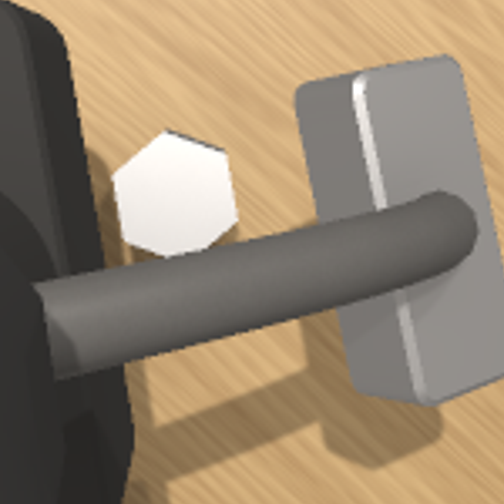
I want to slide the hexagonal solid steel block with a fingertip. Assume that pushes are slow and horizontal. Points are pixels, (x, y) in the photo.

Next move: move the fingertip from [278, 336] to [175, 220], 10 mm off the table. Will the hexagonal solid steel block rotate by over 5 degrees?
Yes.
